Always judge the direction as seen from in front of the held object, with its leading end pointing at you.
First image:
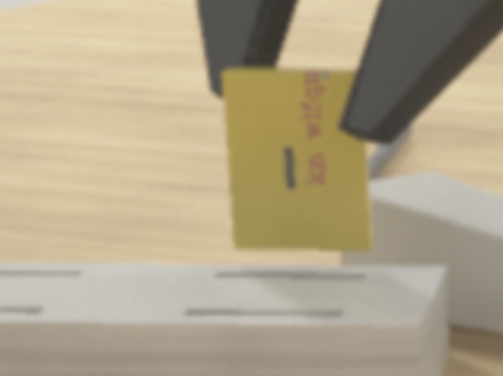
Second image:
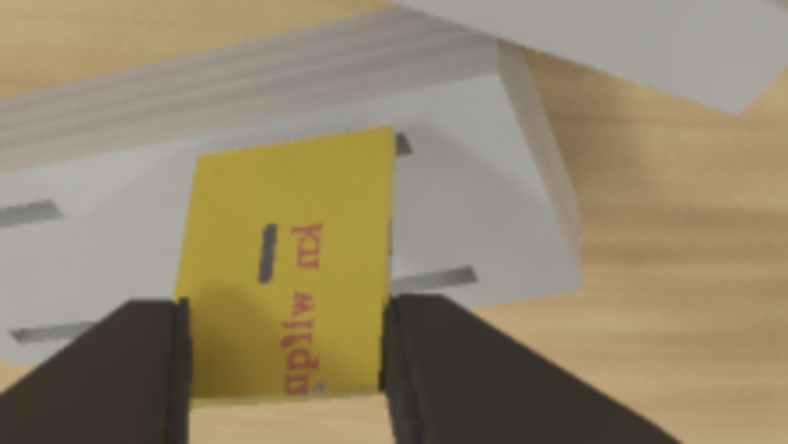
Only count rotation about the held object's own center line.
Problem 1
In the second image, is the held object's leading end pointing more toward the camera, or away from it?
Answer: Away

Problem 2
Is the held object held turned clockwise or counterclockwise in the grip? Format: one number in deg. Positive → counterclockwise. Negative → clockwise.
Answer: -22
